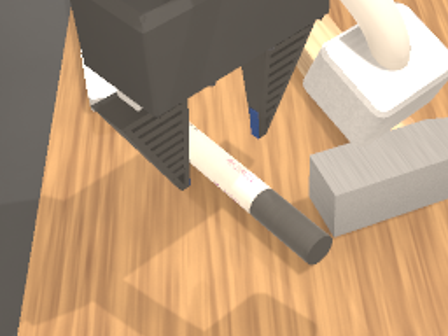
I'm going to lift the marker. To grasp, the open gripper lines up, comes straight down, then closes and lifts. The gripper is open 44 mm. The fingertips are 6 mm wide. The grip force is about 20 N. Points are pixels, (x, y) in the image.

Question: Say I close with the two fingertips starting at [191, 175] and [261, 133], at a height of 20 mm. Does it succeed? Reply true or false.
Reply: false
